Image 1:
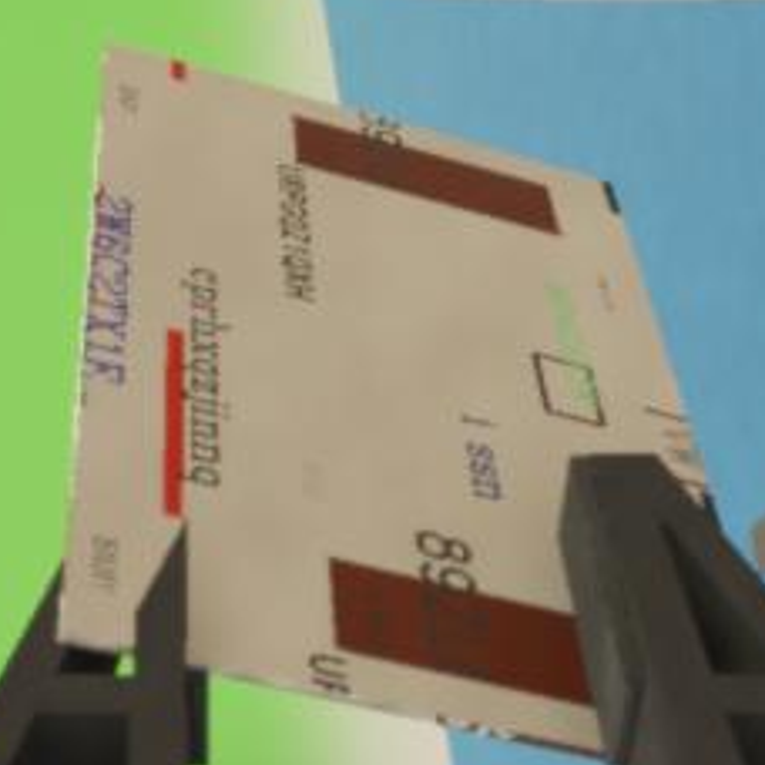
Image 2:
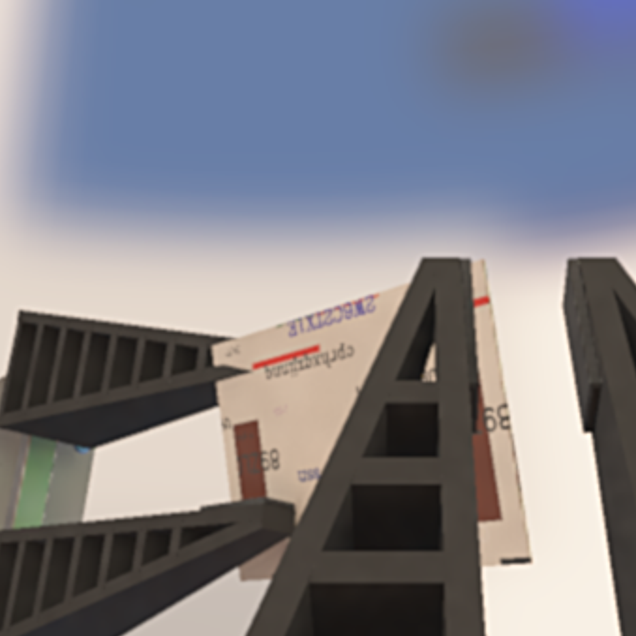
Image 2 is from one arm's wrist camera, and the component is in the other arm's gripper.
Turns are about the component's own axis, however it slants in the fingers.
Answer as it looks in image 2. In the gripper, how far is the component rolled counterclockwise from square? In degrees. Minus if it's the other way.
+17
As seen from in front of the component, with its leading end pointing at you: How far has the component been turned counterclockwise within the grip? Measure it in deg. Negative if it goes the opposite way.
+17
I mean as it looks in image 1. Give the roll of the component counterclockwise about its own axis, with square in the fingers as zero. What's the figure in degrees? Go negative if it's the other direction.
-17
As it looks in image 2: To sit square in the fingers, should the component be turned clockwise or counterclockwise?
clockwise
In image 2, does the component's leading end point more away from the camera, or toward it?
toward
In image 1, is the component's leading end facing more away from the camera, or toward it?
away
